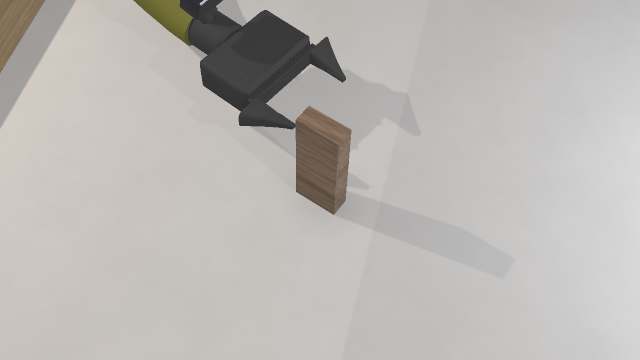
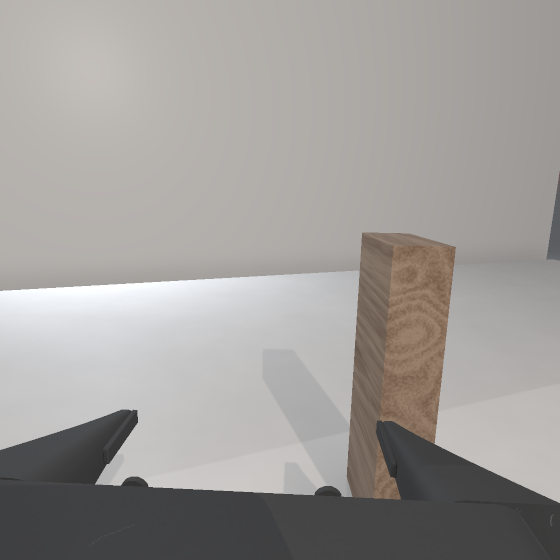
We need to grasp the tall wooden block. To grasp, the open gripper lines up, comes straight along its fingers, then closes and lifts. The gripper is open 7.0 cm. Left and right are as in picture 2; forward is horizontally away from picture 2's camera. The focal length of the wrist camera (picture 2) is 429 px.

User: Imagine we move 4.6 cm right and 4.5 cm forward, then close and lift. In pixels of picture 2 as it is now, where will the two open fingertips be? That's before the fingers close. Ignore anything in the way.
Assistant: (290, 361) and (468, 368)

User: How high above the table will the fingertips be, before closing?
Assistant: 6.3 cm

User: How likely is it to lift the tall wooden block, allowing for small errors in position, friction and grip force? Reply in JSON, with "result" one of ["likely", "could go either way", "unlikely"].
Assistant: {"result": "likely"}

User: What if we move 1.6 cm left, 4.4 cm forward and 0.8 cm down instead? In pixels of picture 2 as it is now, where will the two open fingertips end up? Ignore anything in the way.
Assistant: (135, 376) and (310, 383)

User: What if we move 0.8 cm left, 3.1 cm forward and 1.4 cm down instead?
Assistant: (144, 406) and (332, 414)

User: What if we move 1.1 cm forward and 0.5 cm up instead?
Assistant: (148, 383) and (369, 392)

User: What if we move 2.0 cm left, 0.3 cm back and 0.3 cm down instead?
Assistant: (66, 428) and (306, 439)

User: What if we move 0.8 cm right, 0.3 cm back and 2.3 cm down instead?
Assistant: (165, 492) and (399, 504)

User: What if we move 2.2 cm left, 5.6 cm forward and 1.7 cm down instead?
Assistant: (130, 384) and (292, 391)

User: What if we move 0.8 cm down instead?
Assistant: (139, 440) and (374, 451)
